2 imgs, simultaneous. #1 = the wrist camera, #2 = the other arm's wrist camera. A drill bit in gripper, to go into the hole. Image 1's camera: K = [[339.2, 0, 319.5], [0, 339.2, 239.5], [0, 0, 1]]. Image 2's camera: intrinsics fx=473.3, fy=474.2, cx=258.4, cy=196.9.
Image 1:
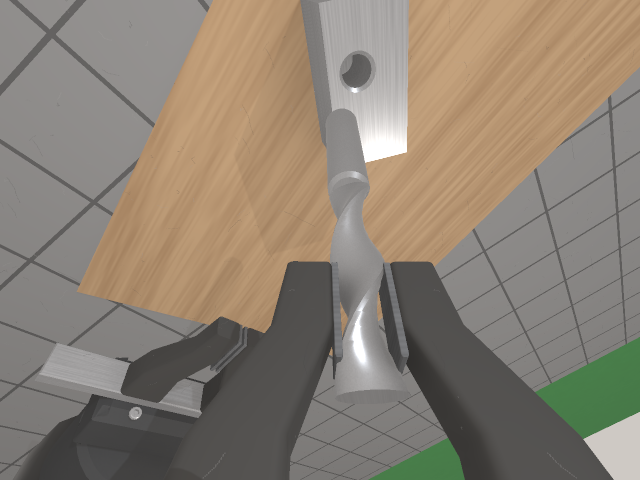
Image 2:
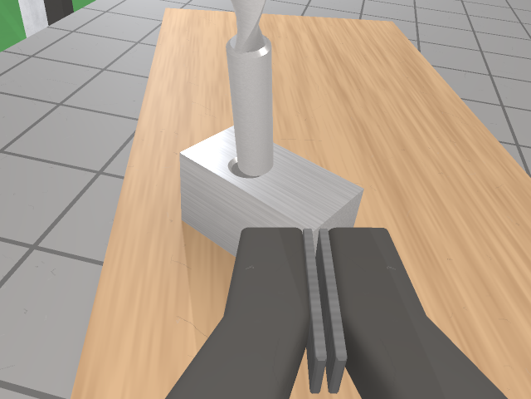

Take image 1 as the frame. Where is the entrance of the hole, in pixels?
(357,72)
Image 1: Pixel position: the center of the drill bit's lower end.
(341,122)
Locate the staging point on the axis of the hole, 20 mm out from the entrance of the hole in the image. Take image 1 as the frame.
(374,83)
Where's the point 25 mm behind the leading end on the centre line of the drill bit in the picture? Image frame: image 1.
(344,151)
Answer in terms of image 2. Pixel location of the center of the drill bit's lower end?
(255,165)
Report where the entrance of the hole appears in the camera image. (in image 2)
(247,166)
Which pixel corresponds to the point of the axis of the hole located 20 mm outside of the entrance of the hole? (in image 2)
(250,124)
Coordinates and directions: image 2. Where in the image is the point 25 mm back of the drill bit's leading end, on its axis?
(252,111)
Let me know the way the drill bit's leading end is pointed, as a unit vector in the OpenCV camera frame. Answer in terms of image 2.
[0.04, 0.63, 0.77]
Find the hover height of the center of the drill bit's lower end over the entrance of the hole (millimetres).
14.2
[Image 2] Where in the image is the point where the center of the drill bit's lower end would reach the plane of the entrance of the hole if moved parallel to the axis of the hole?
(252,195)
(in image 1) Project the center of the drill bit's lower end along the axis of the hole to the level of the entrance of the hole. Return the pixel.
(332,112)
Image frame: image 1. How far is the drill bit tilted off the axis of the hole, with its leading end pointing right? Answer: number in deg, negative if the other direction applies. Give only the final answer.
13.1
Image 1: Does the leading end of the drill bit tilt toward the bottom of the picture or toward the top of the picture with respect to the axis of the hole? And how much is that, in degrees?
4.9° up
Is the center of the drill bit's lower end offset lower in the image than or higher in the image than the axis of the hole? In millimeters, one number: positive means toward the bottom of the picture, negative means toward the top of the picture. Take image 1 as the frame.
16.1
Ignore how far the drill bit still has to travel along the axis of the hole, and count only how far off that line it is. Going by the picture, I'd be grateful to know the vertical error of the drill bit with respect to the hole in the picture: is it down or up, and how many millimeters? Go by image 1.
Down, 16.1 mm
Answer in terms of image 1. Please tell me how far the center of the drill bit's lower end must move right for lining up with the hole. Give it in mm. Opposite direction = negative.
10.8
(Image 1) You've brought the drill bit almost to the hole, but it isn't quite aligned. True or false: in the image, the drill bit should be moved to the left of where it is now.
False
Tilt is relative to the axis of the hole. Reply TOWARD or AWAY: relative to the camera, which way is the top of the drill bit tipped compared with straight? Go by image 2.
TOWARD
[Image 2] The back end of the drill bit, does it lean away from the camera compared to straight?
No
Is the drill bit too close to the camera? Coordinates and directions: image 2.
Yes.
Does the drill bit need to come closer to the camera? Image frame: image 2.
No.
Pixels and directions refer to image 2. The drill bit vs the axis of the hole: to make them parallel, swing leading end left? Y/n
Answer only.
yes
